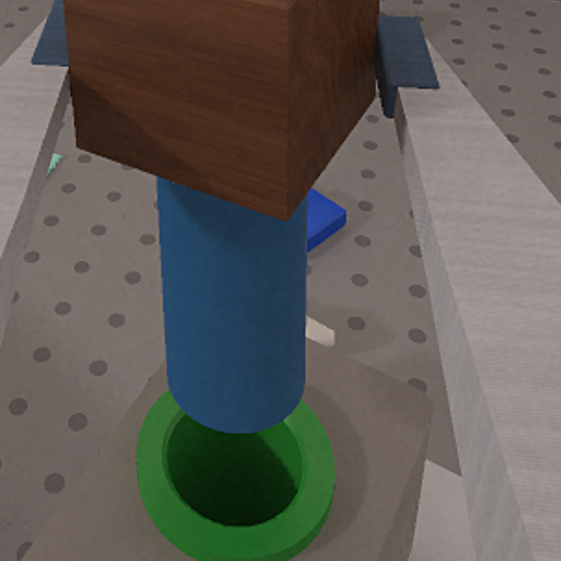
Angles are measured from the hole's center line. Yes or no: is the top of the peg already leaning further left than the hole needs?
yes
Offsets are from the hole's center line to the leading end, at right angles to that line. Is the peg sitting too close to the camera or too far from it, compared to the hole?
Too far
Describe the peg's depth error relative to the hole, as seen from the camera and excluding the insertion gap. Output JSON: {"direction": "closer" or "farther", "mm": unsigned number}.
{"direction": "farther", "mm": 2.4}
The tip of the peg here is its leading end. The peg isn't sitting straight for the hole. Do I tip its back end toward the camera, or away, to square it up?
Toward
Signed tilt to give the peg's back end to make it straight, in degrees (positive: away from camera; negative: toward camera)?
-3.2°
